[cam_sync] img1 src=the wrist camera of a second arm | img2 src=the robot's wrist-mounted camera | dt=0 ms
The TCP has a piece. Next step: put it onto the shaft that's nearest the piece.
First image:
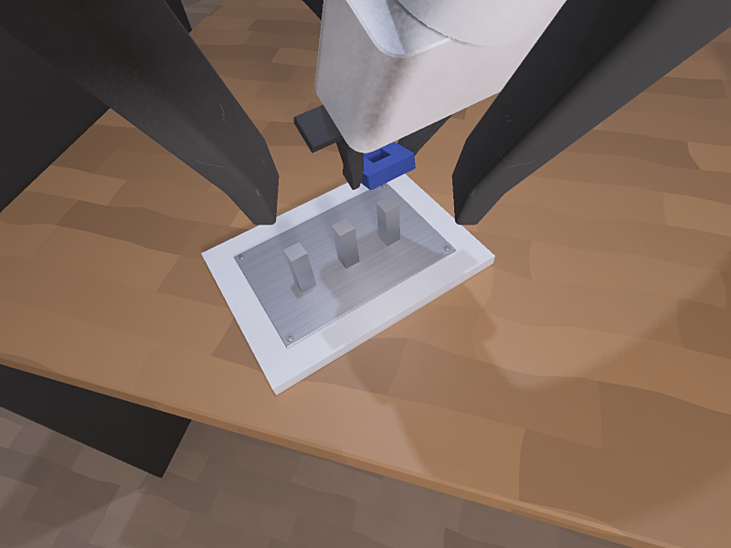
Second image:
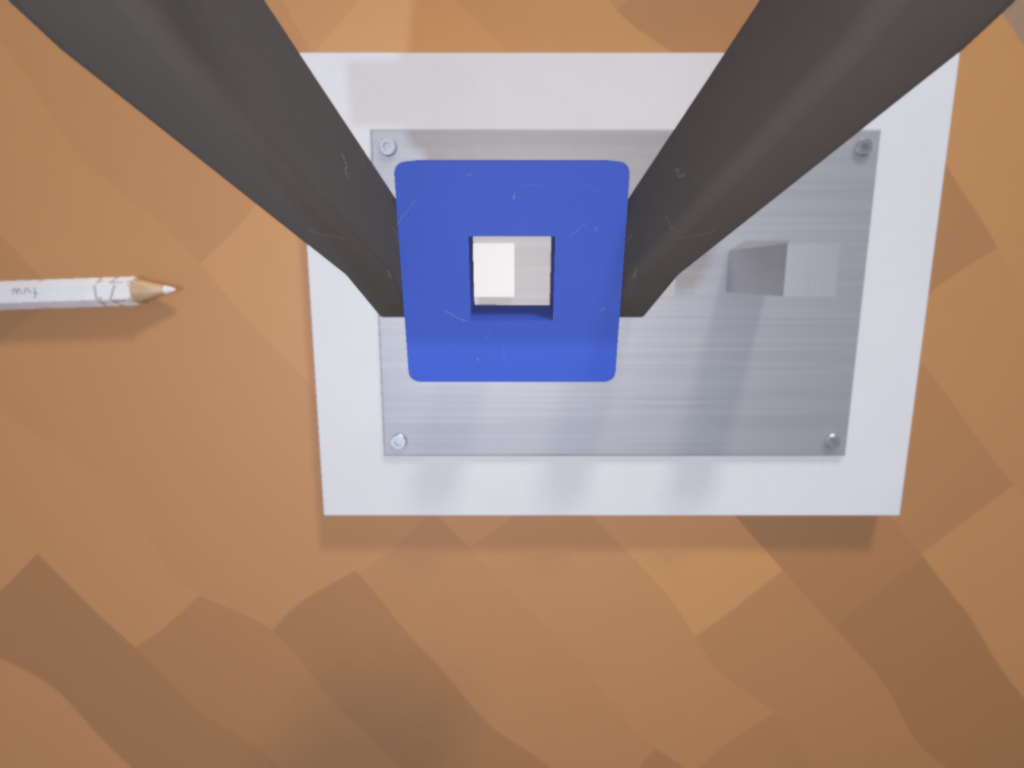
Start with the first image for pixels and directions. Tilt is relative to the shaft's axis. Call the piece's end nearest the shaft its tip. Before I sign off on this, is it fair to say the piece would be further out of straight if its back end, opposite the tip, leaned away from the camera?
Yes
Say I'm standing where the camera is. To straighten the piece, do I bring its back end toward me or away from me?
Toward
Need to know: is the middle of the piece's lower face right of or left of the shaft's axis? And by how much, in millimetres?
Left, 5.0 mm
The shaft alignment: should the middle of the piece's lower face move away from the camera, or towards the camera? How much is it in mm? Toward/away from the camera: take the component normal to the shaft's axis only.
Away, 3.3 mm
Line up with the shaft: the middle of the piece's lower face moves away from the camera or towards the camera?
Away
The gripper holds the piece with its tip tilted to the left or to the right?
The tip is tilted to the right.
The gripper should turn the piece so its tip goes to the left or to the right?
So the tip goes to the left.
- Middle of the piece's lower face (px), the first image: [379, 169]
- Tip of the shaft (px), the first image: [387, 204]
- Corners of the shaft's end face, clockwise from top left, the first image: [376, 202], [390, 195], [399, 205], [385, 212]
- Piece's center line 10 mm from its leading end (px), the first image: [377, 156]
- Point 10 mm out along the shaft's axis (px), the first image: [387, 194]
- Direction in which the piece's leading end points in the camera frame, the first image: [0.17, 0.71, 0.68]
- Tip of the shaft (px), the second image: [488, 270]
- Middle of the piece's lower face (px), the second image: [512, 267]
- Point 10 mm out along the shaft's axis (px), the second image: [486, 269]
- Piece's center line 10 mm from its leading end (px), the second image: [511, 278]
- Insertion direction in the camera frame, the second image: [0.00, -0.18, 0.98]
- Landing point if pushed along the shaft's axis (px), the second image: [512, 269]
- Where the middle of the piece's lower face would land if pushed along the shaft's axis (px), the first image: [381, 207]
